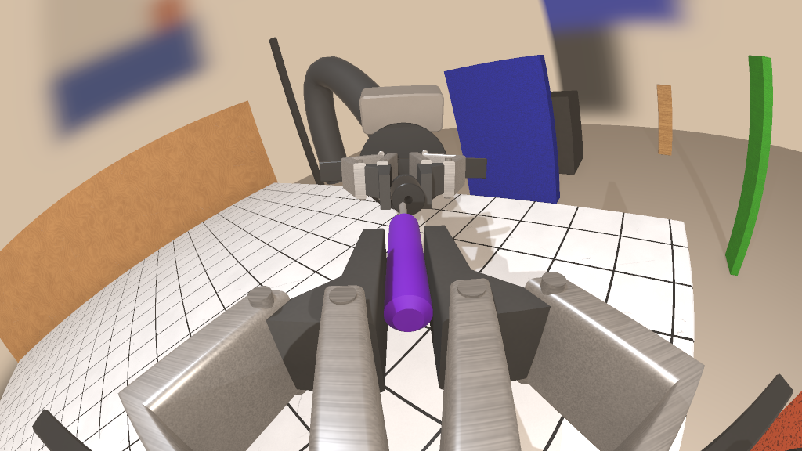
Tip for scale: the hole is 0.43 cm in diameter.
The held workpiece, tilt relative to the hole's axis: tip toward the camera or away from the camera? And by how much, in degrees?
toward, 1.1 degrees

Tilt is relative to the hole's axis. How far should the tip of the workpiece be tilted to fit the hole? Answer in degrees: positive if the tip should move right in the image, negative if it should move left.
-3.2°

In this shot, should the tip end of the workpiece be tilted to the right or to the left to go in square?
It should be tilted to the left.

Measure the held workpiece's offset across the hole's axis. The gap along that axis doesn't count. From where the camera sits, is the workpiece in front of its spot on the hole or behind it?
in front

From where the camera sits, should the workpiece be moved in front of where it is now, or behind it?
behind
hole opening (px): (408, 199)
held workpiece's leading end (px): (402, 202)
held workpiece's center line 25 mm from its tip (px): (403, 224)
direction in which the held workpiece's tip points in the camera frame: [-0.01, -0.39, 0.92]
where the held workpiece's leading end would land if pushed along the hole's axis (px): (400, 193)
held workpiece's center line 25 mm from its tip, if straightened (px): (407, 222)
